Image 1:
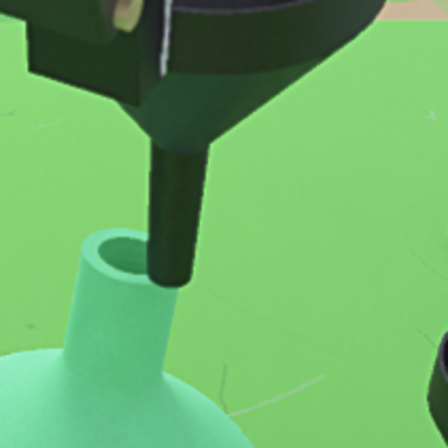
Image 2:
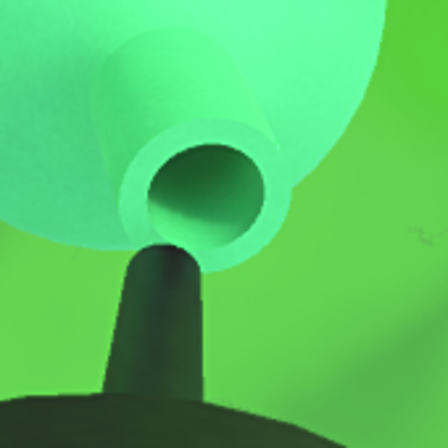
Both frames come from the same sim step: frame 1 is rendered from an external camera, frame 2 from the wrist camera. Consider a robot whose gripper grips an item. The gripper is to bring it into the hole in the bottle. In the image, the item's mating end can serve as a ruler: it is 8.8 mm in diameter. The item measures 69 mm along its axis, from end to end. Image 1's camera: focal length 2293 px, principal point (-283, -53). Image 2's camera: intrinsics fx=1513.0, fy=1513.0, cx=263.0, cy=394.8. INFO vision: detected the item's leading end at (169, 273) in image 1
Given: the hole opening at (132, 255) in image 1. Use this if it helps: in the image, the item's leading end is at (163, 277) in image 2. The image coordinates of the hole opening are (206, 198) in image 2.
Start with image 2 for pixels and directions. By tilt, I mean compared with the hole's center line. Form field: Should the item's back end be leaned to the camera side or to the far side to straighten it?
The back end should be leaned 6° to the far side.
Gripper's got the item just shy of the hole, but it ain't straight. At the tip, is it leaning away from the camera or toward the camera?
Away
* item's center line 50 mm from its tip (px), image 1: (191, 10)
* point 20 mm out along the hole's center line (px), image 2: (253, 318)
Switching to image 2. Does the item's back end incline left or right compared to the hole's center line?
left
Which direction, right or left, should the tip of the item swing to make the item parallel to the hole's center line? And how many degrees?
left, 11 degrees
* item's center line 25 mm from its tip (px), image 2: (149, 433)
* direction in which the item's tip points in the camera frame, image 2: [-0.01, -0.55, 0.83]
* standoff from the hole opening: 1.7 mm
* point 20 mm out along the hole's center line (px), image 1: (154, 145)
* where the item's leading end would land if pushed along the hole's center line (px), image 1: (167, 282)
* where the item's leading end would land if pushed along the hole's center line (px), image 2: (160, 267)
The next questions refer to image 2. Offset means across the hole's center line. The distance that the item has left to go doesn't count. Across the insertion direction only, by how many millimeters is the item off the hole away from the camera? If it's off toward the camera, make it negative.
+5.4 mm
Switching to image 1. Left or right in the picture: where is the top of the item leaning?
Left
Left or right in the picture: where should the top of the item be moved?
Right
